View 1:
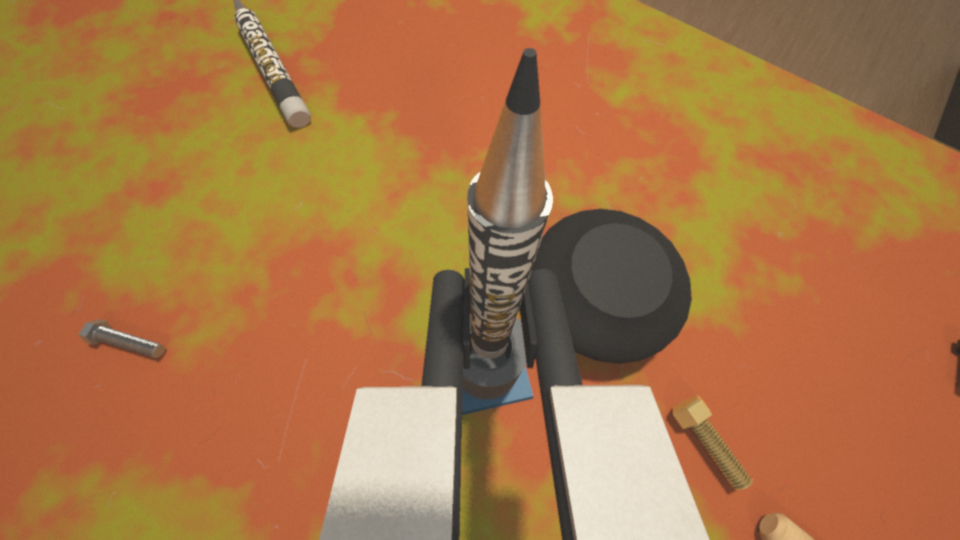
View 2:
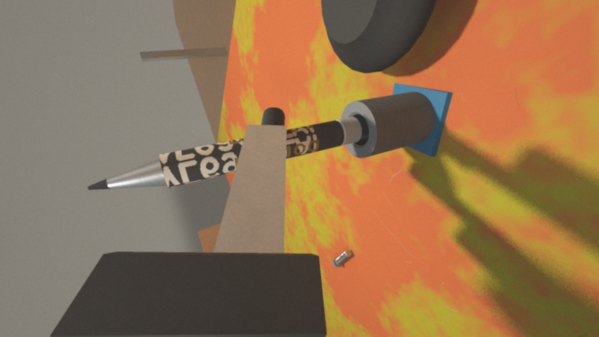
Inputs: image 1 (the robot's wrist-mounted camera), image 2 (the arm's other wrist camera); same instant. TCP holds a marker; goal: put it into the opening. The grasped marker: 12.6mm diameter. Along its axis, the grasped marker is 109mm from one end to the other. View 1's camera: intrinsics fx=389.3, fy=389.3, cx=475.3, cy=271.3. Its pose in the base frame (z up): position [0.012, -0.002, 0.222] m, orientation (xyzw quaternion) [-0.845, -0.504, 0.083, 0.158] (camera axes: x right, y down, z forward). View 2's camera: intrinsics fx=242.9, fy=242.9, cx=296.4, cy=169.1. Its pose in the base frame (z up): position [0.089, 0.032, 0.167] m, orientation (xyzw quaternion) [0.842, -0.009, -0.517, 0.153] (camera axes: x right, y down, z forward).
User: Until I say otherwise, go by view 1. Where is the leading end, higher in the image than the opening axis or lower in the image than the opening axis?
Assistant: Higher
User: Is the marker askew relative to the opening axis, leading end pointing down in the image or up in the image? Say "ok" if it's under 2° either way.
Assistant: ok
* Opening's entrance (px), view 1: (489, 344)
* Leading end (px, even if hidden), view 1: (489, 341)
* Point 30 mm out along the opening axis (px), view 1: (493, 318)
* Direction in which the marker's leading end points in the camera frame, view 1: [0.00, 0.41, 0.91]
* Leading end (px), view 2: (355, 129)
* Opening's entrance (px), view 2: (356, 130)
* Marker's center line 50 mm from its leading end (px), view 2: (258, 150)
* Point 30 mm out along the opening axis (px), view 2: (302, 142)
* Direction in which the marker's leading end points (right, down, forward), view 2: [0.90, -0.24, 0.36]
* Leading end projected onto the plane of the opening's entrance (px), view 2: (355, 129)
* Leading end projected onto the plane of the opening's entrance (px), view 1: (489, 341)
